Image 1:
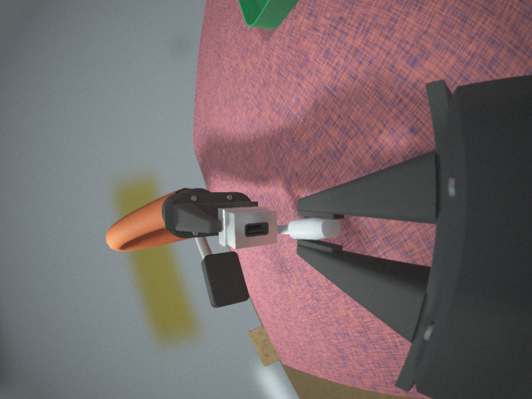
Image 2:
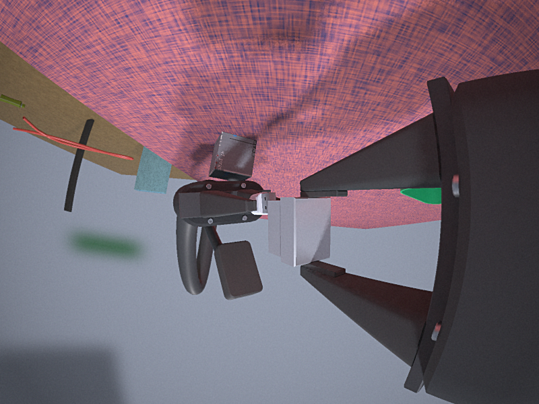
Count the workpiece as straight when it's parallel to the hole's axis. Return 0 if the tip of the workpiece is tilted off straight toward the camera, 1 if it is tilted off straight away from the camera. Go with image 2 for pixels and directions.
0

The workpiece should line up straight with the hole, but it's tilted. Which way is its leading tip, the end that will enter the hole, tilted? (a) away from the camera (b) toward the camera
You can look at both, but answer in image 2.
b

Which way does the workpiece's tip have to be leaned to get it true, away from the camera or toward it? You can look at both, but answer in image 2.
Away

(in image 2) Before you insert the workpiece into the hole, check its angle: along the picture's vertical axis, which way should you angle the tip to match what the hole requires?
Down

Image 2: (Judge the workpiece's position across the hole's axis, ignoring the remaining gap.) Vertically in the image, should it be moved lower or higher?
Lower

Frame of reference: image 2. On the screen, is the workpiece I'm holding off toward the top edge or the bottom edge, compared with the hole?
top
